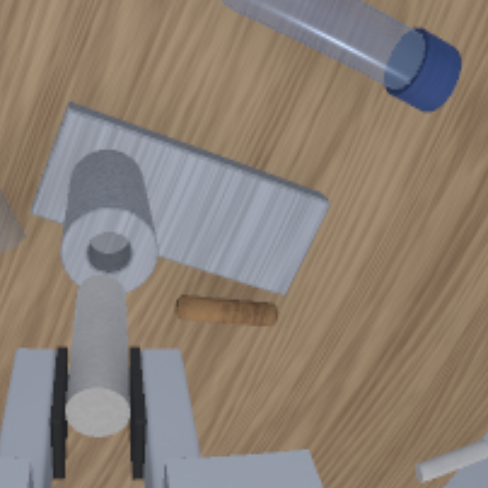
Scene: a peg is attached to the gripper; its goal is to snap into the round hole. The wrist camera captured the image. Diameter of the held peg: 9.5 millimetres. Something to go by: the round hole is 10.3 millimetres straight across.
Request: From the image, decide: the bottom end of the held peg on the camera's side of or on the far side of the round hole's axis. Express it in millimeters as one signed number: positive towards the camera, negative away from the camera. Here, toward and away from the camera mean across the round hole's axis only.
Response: 2
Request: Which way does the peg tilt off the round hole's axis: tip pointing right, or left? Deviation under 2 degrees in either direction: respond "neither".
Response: neither
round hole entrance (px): (109, 253)
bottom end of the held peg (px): (101, 296)
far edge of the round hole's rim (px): (109, 273)
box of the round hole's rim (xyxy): [87, 233, 131, 273]
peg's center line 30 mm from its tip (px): (98, 388)
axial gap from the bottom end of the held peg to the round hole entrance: 25 mm
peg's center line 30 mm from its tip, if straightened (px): (102, 388)
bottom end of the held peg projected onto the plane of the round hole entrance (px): (100, 244)
